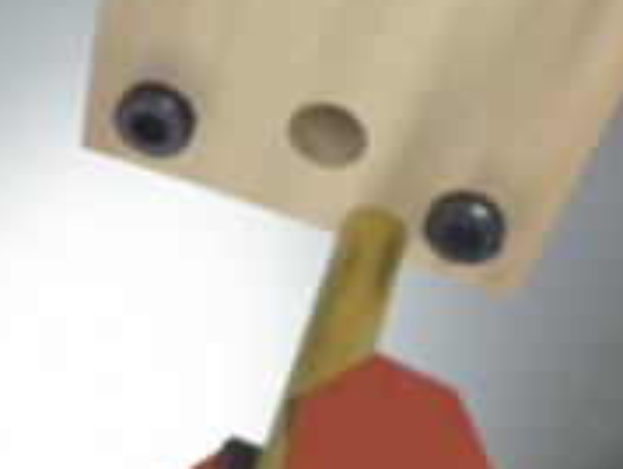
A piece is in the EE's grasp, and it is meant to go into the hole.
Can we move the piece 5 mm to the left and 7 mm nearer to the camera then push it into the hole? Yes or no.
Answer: Yes. It's already straight, so go ahead.

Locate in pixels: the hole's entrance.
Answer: [327, 135]

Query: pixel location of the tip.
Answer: [374, 232]

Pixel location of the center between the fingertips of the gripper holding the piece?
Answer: [297, 430]

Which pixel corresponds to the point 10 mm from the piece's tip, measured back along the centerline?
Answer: [343, 330]

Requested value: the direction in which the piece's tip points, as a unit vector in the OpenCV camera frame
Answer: [0.23, -0.74, 0.63]

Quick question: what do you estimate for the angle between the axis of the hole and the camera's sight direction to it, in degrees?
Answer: 39

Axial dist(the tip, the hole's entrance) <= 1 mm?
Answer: Yes

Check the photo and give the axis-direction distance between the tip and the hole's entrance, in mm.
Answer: 0

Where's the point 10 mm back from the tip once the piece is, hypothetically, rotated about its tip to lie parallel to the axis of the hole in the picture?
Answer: [343, 330]

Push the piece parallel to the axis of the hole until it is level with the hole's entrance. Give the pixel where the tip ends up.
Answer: [374, 231]
